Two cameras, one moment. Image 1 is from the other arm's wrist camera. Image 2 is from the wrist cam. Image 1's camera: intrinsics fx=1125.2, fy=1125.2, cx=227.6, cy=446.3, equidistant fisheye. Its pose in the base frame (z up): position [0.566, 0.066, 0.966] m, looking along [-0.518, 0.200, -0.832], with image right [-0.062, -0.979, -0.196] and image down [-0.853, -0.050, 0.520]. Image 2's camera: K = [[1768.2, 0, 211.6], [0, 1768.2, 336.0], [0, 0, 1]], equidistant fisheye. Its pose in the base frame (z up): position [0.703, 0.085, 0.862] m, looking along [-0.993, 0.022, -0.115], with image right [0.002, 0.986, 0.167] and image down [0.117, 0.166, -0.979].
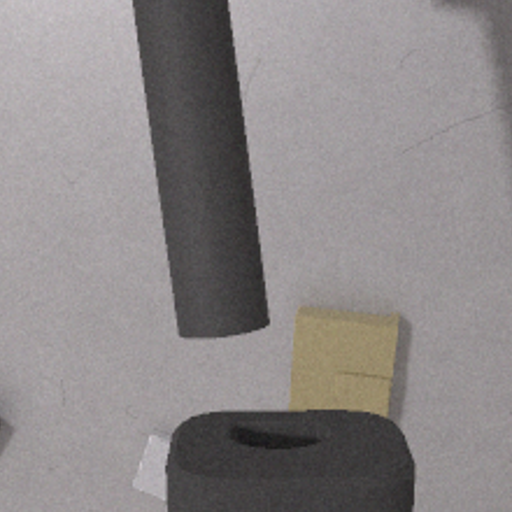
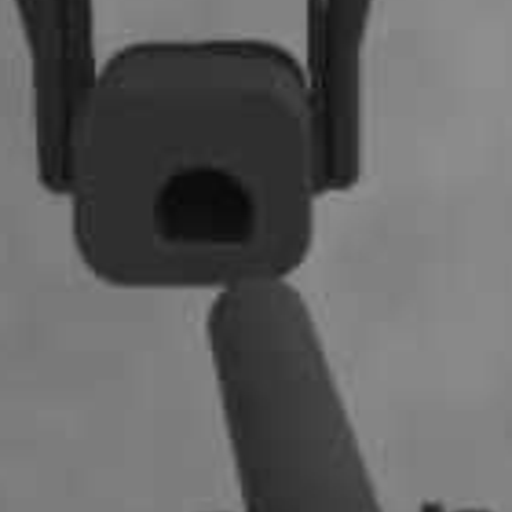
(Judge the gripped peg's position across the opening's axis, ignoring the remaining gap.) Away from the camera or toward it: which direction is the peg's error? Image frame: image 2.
Away from the camera.
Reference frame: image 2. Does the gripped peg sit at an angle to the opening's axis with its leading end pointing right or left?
Left
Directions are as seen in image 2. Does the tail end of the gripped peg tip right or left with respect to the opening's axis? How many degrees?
Right, 7°
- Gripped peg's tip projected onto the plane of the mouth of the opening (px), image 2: [259, 298]
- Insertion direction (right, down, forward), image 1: [0.01, 0.94, 0.35]
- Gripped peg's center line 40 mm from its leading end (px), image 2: [303, 480]
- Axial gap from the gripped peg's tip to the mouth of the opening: 10 mm
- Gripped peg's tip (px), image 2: [258, 324]
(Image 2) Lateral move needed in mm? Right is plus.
-8 mm
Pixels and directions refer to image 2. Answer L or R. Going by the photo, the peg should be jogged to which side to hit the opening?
L
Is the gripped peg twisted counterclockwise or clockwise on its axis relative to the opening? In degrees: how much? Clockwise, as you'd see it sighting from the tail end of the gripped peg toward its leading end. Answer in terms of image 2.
Counterclockwise, 20°
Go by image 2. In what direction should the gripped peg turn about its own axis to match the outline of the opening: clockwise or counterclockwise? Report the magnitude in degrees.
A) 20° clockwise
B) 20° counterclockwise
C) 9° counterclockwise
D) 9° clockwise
A
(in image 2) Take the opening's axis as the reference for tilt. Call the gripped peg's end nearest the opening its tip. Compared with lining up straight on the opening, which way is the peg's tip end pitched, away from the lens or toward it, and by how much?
Toward the lens, 3°
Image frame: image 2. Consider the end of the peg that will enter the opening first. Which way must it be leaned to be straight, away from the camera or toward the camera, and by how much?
Away from the camera, 3°
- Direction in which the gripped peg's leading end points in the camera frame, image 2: [-0.08, -0.36, 0.93]
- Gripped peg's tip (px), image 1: [224, 328]
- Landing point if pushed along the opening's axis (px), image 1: [225, 405]
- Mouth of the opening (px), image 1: [277, 430]
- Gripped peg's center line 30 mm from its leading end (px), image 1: [192, 89]
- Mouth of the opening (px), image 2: [202, 217]
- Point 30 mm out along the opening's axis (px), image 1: [277, 178]
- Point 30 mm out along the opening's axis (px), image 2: [189, 289]
